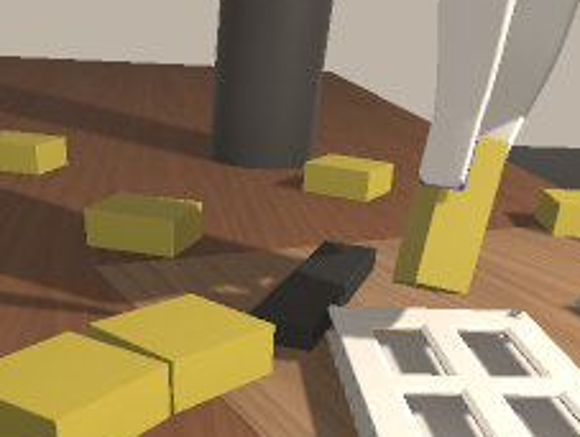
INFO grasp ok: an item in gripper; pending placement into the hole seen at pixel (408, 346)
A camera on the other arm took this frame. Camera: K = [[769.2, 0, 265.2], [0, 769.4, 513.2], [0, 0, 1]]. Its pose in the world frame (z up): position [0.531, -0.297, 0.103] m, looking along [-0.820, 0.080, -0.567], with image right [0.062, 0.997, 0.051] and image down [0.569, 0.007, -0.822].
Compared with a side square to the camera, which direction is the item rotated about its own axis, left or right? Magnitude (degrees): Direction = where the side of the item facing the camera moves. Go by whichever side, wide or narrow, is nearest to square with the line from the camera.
Right, 13°
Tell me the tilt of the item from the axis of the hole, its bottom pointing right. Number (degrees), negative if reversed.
-6
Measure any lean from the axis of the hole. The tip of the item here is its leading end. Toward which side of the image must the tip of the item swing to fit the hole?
Right
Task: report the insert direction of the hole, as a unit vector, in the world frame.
[0.00, 0.00, -1.00]
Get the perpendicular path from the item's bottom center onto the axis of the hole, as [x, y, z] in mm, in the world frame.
[14.7, -7.0, 0.0]
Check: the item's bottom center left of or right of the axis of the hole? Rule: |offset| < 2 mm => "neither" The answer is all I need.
Right
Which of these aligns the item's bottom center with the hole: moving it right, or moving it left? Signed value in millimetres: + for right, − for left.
-2.7
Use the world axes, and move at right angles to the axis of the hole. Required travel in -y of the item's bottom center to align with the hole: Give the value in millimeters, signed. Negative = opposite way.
7.0
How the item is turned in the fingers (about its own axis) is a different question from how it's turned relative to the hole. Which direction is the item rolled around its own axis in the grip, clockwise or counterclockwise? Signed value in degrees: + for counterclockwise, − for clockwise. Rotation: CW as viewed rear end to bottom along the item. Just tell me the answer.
27
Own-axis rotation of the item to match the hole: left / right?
Right
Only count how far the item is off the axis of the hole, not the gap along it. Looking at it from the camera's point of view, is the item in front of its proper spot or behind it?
behind
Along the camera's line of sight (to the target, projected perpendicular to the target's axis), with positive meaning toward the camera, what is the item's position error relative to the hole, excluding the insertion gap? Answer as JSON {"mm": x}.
{"mm": -16.1}
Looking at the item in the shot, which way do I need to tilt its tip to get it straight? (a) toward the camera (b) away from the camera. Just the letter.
b
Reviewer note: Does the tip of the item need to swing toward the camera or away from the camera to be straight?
The tip needs to swing 20° away from the camera.
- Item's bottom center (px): [426, 288]
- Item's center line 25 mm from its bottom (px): [448, 206]
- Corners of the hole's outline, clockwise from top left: [370, 323], [420, 325], [449, 372], [393, 371]
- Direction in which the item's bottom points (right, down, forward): [-0.22, 0.94, 0.28]
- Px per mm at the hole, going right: 3.2
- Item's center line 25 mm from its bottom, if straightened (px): [440, 206]
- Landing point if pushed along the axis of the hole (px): [419, 329]
